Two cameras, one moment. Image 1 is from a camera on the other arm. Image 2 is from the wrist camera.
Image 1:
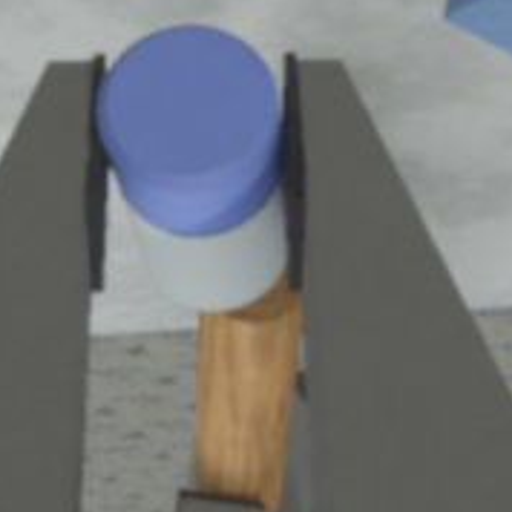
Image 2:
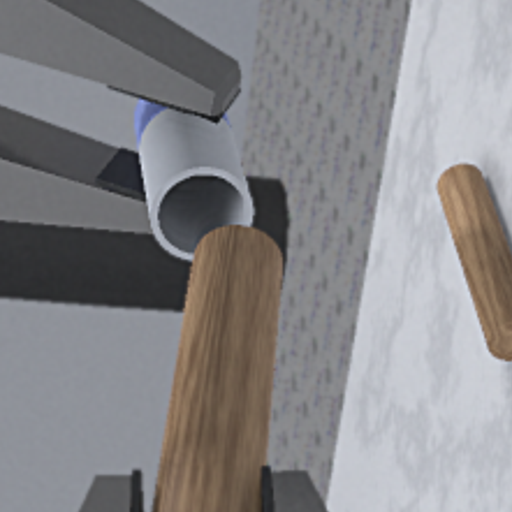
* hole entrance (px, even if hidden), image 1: [215, 238]
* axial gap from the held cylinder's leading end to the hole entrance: 20.7 mm
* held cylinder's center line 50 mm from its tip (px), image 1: [240, 441]
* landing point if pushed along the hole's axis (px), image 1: [244, 215]

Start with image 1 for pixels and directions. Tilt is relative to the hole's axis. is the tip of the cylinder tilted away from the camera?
yes

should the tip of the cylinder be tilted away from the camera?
no
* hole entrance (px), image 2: [202, 215]

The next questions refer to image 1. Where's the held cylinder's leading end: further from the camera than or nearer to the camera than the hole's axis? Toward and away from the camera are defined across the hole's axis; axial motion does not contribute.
further
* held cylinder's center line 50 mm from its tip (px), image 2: [209, 493]

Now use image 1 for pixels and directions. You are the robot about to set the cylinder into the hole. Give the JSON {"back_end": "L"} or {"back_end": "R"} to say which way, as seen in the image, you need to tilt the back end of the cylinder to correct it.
{"back_end": "R"}
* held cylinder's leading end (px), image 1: [253, 274]
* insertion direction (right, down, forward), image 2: [-0.12, -0.66, 0.74]
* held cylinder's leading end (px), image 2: [237, 264]
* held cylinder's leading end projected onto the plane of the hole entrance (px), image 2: [221, 198]
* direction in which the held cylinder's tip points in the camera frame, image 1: [0.02, -0.54, -0.84]

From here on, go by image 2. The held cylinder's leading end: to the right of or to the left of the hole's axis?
right
